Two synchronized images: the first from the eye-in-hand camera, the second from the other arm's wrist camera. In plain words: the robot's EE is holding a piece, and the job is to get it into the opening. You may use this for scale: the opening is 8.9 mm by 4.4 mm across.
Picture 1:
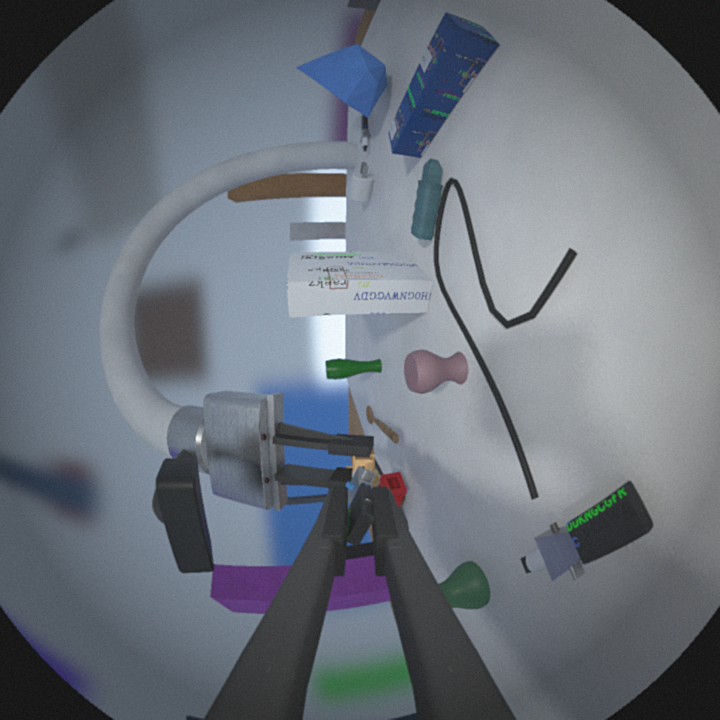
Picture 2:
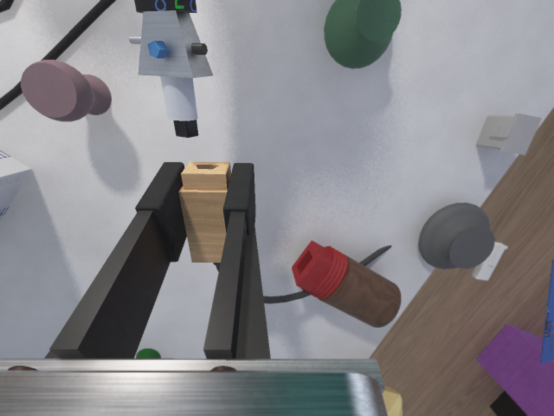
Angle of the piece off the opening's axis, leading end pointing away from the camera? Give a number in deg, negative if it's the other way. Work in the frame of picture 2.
0
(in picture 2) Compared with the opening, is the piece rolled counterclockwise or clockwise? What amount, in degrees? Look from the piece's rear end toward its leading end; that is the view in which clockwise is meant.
clockwise, 22°
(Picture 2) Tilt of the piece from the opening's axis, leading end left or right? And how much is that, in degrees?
0°
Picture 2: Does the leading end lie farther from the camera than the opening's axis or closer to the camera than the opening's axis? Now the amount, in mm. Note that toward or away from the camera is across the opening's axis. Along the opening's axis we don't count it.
closer, 1.3 mm
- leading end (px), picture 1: (359, 471)
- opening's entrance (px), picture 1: (363, 471)
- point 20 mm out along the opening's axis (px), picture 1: (364, 484)
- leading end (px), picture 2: (185, 135)
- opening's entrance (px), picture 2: (206, 166)
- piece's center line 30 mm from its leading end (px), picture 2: (169, 31)
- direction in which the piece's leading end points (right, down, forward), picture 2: [-0.02, 0.86, 0.50]
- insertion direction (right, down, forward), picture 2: [-0.02, 0.86, 0.50]
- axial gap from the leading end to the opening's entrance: 12.5 mm
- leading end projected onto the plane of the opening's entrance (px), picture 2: (190, 169)
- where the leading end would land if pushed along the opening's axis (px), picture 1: (359, 463)
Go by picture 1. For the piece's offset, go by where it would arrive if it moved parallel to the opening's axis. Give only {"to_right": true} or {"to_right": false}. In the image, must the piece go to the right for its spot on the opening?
{"to_right": true}
